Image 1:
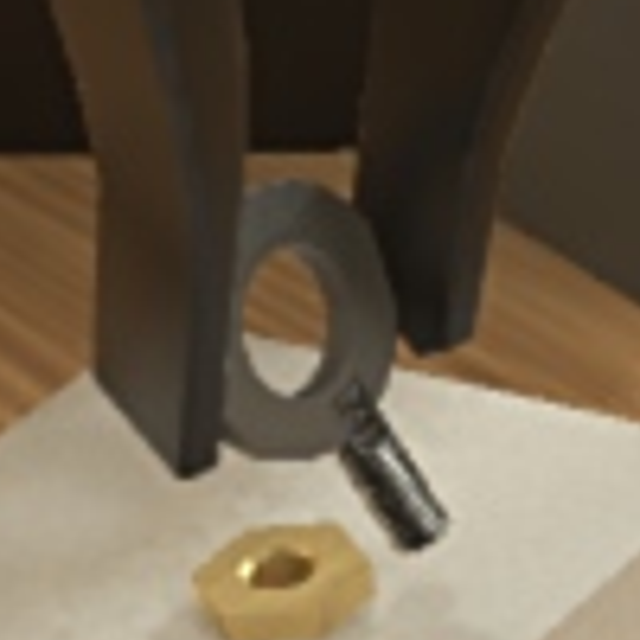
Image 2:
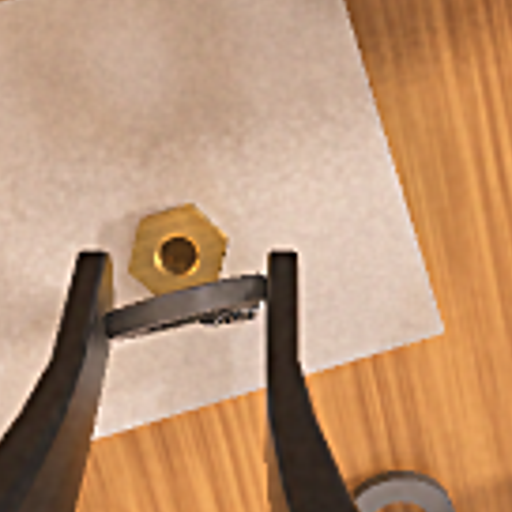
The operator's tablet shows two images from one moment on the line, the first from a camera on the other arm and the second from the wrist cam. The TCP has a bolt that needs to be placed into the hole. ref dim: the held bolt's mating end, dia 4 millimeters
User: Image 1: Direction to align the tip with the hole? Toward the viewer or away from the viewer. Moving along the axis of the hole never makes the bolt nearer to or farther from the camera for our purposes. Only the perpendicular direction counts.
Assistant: away
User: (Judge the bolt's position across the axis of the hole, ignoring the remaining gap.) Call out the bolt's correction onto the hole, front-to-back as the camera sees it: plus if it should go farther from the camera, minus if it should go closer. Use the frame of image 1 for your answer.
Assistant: +0.8 mm
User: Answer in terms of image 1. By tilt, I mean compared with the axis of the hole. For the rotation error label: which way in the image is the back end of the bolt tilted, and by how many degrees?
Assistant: Left, 20.1°
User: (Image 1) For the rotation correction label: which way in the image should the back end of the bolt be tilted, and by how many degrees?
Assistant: Right, 20.1°
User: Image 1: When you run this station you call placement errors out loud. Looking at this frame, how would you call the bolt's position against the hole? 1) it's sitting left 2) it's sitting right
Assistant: 2
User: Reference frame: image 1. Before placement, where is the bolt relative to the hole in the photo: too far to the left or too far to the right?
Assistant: It's too far to the right.
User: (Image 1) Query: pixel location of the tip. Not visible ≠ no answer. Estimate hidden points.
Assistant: [423, 535]
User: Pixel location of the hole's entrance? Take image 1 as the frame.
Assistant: [280, 567]
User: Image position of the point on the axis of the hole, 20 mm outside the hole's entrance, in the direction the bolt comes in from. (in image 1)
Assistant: [224, 281]
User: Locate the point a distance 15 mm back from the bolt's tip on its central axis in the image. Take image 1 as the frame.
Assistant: [302, 349]
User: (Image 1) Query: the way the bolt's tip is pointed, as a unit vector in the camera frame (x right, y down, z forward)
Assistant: [0.55, 0.67, 0.51]
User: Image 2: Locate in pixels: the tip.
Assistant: [244, 303]
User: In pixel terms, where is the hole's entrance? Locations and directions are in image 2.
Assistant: [177, 256]
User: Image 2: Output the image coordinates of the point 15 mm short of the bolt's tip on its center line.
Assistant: [195, 306]
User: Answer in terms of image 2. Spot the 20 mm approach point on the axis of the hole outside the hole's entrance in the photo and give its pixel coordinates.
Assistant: [159, 294]
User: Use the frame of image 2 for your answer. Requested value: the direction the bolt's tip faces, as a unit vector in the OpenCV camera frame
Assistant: [0.29, 0.14, 0.95]
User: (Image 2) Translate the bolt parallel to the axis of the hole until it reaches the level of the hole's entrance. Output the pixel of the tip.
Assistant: [245, 301]
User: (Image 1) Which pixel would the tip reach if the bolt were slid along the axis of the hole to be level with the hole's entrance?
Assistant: [424, 545]
